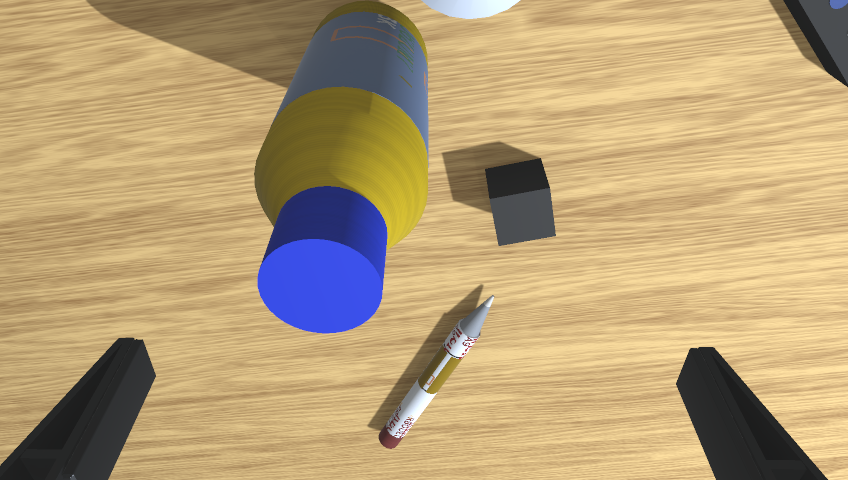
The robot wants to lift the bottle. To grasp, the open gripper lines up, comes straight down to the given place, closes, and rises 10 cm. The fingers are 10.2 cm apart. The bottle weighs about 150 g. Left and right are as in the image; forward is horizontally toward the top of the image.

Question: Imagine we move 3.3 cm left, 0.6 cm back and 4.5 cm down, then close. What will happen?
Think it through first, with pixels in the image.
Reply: Open fingertips: (93, 239) and (490, 246)
Their height above the table: 12.0 cm
Way in: clear.
The fingers overlap it by 2.2 cm from their tips.
Width at the pads: 3.0 cm
Once gripped, the pads press on it head-on.
Weight: about 150 g
Center of mass: (354, 127), 0.4 cm horizontally from the middle of where it's gripped
The pads can hold that.
Answer: It's held firmly, and lifts cleanly.

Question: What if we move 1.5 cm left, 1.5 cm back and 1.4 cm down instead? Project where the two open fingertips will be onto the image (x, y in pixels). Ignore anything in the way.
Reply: (125, 357) and (579, 364)

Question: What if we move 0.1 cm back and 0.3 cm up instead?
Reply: (145, 374) and (686, 383)

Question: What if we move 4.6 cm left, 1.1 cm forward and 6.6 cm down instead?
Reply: (59, 144) and (440, 151)

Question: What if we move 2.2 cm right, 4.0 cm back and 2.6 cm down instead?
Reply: (308, 388) and (692, 394)
